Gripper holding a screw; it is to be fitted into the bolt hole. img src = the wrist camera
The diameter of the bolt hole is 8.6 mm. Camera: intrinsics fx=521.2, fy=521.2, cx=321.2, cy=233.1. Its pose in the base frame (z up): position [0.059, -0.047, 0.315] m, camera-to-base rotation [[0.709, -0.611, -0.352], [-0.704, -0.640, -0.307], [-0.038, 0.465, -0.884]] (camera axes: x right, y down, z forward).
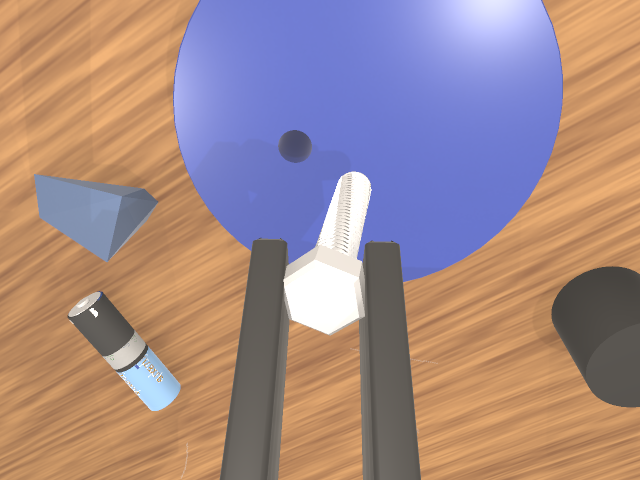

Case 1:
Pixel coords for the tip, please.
[354, 186]
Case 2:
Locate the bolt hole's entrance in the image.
[295, 146]
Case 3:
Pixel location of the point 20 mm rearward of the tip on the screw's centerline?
[343, 226]
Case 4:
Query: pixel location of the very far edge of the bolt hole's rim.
[293, 162]
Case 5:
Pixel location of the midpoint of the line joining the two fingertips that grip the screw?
[325, 267]
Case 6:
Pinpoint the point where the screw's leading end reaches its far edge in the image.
[352, 201]
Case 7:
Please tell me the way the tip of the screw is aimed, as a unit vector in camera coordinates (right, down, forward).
[0.17, -0.47, 0.87]
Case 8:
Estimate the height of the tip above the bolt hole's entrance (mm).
14
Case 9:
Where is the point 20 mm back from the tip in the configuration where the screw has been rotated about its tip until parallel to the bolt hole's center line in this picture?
[356, 225]
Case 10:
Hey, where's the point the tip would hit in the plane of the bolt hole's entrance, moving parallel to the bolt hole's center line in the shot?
[353, 165]
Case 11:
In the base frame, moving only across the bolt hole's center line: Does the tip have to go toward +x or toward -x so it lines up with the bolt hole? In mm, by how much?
7 mm -x
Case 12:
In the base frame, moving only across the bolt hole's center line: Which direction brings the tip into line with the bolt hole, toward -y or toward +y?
+y
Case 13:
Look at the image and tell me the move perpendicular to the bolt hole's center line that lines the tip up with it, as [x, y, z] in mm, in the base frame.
[-7.3, 13.8, 0.0]
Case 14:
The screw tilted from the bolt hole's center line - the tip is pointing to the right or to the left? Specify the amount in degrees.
7° right
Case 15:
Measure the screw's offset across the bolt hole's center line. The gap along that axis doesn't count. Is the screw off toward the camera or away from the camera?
away from the camera
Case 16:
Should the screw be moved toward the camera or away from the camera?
toward the camera
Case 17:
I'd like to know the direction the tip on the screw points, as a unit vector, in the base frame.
[0.10, -0.08, -0.99]
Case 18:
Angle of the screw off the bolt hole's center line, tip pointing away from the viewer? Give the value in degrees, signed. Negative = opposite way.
-1
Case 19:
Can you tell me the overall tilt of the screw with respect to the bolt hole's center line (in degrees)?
7
